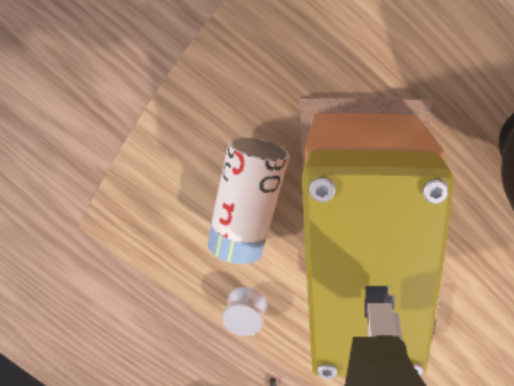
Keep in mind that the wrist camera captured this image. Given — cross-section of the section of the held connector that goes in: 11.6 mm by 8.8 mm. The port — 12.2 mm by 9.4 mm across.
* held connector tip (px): (378,319)
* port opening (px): (376,302)
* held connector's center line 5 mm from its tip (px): (380,329)
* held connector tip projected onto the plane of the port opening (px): (377,302)
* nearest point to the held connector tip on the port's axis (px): (378,319)
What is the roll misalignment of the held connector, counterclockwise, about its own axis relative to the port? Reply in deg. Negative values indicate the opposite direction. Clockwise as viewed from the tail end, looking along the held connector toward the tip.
0
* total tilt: 0°
